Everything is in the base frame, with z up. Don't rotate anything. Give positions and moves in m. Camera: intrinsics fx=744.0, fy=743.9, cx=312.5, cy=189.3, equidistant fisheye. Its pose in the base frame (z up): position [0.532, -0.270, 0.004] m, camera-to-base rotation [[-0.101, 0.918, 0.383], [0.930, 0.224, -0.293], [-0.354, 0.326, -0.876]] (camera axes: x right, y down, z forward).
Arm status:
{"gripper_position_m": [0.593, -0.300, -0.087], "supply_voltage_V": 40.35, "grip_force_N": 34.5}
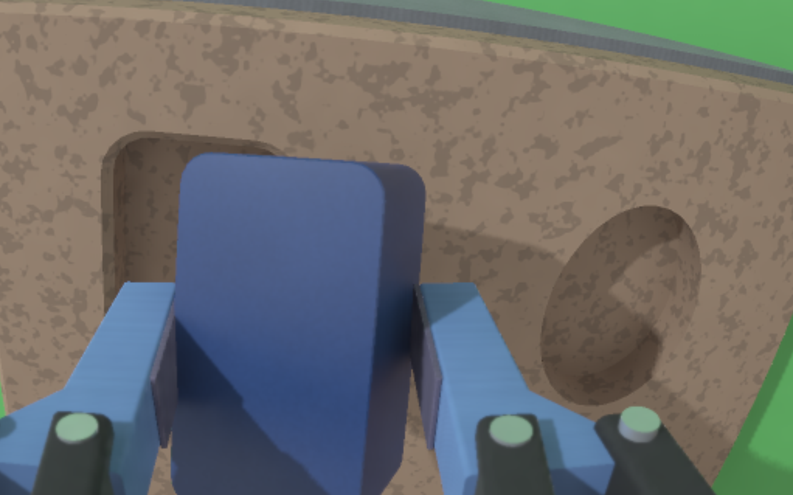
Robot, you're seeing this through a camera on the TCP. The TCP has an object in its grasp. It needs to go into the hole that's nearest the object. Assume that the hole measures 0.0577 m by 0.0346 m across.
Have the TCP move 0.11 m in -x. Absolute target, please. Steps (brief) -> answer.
Now at [0.593, -0.300, -0.087]
Move by [-0.110, 0.000, 0.000]
x: 0.593 - 0.110 = 0.483
y: -0.300 + 0.000 = -0.300
z: -0.087 + 0.000 = -0.087
So: [0.483, -0.300, -0.087]
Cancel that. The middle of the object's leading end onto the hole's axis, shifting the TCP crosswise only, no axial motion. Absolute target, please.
[0.604, -0.323, -0.078]
